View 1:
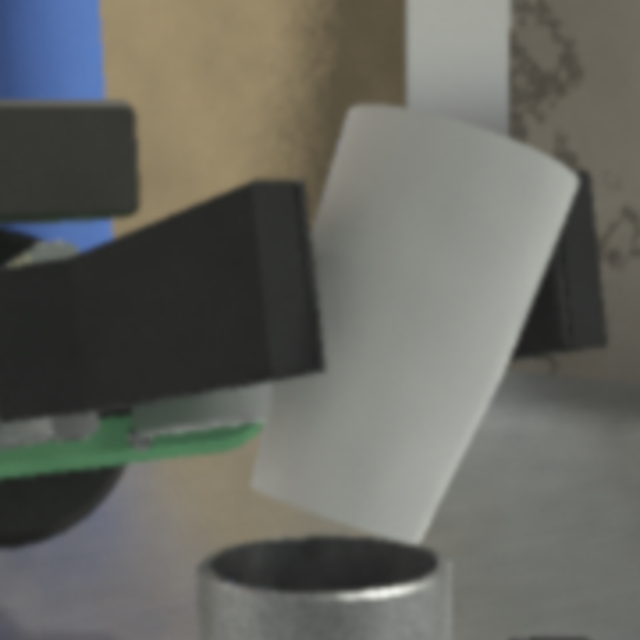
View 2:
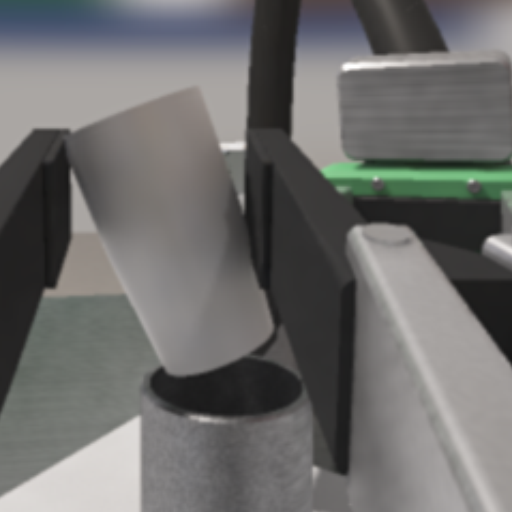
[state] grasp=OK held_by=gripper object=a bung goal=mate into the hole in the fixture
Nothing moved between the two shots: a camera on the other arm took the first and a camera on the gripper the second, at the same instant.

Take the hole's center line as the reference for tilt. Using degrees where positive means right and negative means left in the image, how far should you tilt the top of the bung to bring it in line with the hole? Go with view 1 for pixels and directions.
-20°

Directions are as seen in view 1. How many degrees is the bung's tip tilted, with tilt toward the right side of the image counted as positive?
-20°

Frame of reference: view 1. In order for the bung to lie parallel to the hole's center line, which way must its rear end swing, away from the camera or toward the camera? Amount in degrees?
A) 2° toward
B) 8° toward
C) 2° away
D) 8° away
B

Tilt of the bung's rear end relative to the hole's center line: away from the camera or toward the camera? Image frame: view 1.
Away

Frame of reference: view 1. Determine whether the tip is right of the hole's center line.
Yes

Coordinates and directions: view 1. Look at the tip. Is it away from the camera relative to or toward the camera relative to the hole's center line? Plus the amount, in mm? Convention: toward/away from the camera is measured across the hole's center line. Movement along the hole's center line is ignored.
0.2 mm toward

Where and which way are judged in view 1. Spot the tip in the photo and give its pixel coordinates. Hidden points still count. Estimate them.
x=333, y=514

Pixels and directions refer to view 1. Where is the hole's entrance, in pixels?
x=323, y=562

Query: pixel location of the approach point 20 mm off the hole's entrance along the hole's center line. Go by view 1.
x=321, y=389

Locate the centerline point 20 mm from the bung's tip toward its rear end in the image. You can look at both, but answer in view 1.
x=392, y=347

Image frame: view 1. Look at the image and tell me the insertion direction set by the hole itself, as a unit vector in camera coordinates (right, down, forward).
[0.03, 0.98, 0.20]

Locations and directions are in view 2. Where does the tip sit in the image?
x=219, y=346

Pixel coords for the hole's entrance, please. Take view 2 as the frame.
x=225, y=382

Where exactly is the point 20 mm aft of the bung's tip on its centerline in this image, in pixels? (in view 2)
x=177, y=236

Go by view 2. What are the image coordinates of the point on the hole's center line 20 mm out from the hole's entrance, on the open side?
x=225, y=264

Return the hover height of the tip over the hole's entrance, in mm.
5.7

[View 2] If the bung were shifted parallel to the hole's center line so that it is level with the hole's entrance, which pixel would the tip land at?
x=219, y=380

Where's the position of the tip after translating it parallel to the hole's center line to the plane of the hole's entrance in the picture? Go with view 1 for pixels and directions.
x=334, y=563
